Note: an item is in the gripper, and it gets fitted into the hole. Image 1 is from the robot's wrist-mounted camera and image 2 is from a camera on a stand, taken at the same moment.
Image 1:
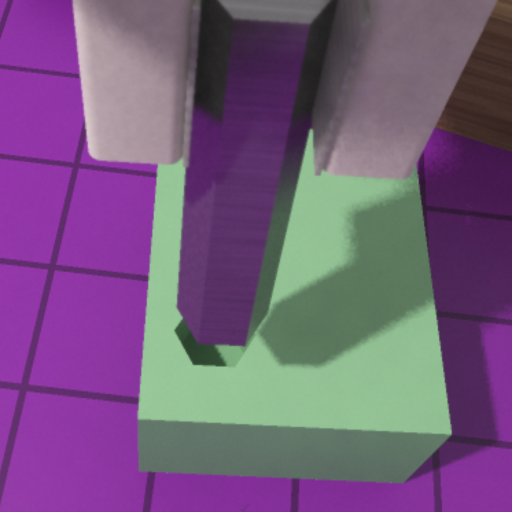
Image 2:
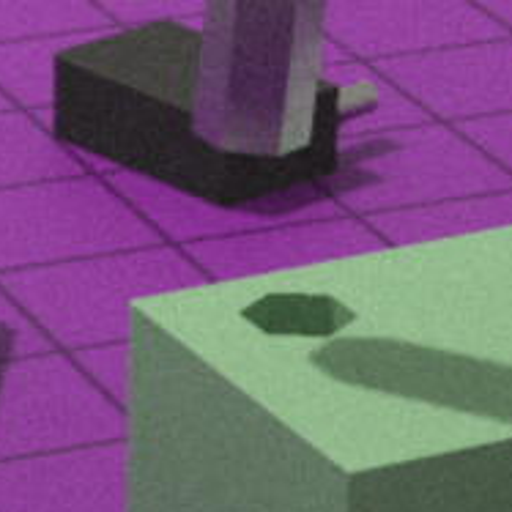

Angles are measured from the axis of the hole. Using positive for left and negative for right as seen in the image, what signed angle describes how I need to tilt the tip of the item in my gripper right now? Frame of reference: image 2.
-5°

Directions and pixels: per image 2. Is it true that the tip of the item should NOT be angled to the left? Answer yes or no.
yes

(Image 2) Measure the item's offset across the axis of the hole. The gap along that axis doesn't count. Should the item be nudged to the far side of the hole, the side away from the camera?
Yes

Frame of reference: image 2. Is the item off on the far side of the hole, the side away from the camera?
No

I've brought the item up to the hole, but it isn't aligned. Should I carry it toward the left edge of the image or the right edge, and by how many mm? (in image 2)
The right edge, 6.2 mm
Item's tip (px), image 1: (222, 310)
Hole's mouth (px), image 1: (215, 332)
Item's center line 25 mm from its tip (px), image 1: (238, 202)
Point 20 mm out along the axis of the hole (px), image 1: (224, 278)
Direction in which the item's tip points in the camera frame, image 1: [-0.07, 0.62, 0.78]
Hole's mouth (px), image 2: (298, 314)
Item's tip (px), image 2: (250, 136)
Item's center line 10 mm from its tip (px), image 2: (260, 51)
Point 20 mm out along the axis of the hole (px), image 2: (304, 152)
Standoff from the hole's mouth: 22.9 mm
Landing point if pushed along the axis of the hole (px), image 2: (245, 323)
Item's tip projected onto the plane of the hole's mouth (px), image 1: (211, 369)

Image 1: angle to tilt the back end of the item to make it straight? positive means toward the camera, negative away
+6°

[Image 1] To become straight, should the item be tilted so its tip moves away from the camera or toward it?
It should be tilted so its tip moves away from the camera.
